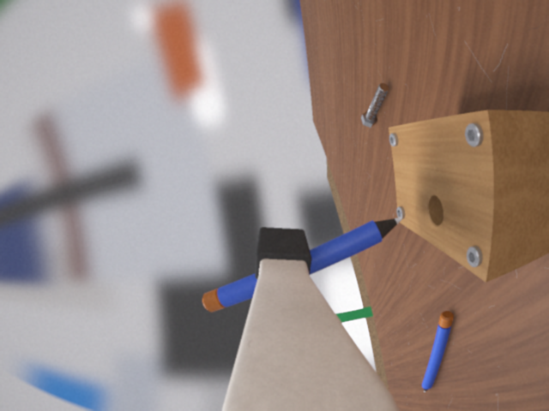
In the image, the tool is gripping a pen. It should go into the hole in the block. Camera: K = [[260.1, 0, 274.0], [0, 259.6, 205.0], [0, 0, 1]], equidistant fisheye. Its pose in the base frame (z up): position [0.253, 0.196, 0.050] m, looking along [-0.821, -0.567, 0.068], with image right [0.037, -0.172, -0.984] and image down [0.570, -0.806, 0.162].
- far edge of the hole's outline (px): (428, 212)
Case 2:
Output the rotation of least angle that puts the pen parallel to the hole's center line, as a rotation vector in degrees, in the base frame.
[-17, -4, 0]
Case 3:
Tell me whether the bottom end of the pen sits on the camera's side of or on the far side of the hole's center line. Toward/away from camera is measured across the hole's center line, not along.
far side
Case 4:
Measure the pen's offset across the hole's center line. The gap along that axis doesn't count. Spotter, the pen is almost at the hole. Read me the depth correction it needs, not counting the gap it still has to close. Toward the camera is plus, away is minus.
+12.6 mm
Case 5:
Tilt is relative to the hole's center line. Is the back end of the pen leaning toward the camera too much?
No
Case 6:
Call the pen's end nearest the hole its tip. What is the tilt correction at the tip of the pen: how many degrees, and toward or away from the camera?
9° away from the camera
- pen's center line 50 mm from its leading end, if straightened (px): (267, 241)
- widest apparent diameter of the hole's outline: 30 px
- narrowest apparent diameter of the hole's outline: 15 px
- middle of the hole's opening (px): (434, 210)
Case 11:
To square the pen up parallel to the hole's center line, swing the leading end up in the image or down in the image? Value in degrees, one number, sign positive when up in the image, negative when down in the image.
-15
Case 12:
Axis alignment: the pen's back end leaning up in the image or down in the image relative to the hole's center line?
down
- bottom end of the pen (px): (401, 218)
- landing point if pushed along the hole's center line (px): (419, 214)
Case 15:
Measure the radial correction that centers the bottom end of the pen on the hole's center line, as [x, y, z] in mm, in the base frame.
[9.1, 8.7, 0.0]
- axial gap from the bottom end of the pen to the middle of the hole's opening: 7.7 mm
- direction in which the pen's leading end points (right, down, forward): [0.88, -0.43, -0.17]
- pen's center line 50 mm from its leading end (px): (281, 274)
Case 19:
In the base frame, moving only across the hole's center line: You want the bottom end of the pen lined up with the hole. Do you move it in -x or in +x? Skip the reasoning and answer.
+x
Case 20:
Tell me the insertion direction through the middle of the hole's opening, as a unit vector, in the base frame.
[0.00, 0.00, -1.00]
